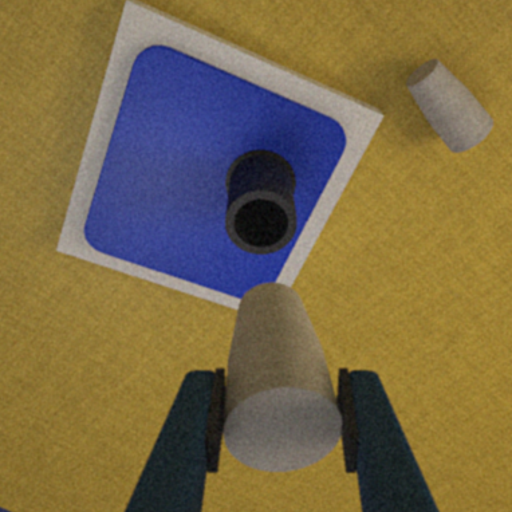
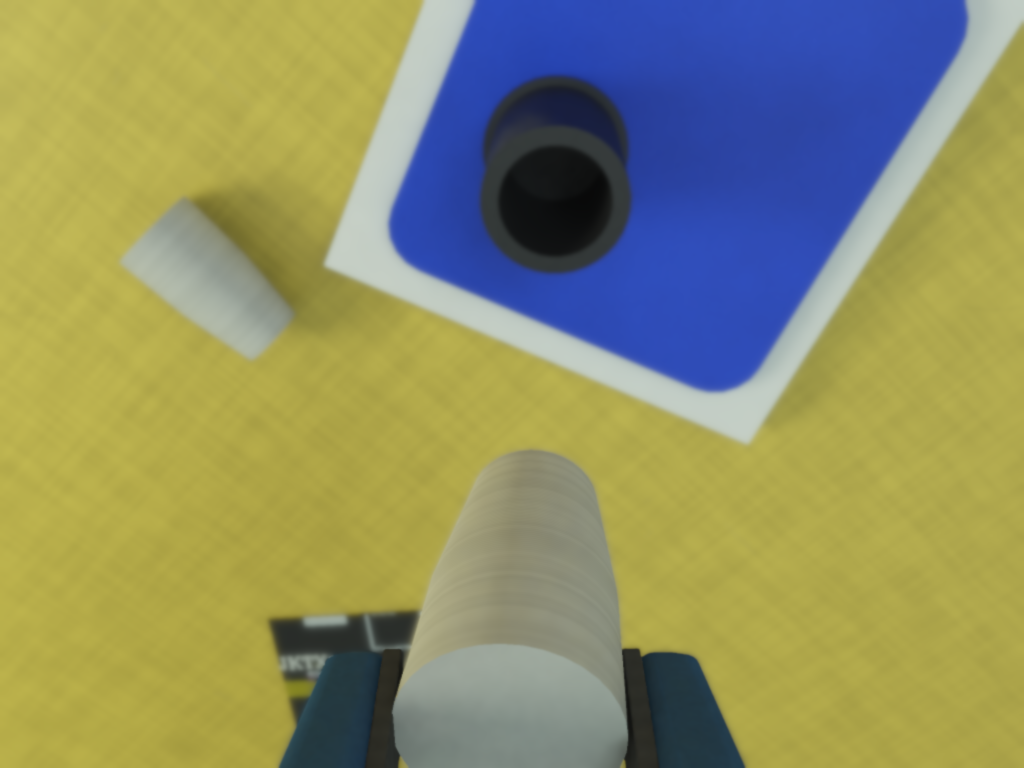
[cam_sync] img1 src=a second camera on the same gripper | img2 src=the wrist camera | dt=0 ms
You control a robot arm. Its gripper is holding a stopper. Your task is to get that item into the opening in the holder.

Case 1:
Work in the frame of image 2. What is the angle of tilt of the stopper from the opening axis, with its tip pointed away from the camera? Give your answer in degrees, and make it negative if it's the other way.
-1
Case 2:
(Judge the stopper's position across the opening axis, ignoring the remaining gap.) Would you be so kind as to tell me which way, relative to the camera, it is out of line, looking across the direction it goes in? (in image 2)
Away from the camera
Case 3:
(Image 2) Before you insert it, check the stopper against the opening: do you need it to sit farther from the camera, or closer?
Closer
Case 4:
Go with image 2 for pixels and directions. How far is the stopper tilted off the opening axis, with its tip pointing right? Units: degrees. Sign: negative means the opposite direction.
2
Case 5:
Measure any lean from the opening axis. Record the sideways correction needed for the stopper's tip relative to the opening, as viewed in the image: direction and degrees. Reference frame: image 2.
Left, 2°
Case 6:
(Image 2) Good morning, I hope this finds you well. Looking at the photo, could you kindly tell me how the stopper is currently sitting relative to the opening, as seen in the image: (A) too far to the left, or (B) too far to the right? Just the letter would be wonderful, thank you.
A
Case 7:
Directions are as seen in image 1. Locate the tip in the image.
(270, 309)
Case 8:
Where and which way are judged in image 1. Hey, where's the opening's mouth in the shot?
(261, 223)
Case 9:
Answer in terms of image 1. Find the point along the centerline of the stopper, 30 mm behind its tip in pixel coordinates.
(280, 399)
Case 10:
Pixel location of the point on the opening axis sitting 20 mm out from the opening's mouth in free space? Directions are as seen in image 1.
(261, 249)
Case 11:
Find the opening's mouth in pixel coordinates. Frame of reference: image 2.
(555, 202)
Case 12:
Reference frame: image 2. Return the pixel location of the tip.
(534, 503)
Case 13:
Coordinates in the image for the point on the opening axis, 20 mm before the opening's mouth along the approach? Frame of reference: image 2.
(555, 236)
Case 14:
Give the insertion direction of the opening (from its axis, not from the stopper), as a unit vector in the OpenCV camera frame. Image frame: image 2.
[0.04, -0.45, 0.89]
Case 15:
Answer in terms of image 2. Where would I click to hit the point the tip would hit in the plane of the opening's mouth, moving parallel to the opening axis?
(541, 284)
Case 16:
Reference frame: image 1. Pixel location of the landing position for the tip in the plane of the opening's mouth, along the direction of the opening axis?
(266, 185)
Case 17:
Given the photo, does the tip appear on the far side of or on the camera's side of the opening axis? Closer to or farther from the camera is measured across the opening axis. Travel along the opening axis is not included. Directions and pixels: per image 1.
Camera's side
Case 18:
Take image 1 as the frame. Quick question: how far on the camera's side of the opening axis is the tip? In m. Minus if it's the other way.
0.0164
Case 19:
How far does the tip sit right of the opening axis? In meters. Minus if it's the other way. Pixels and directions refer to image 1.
0.0024
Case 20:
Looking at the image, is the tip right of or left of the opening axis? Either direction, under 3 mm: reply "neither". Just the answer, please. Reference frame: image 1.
neither
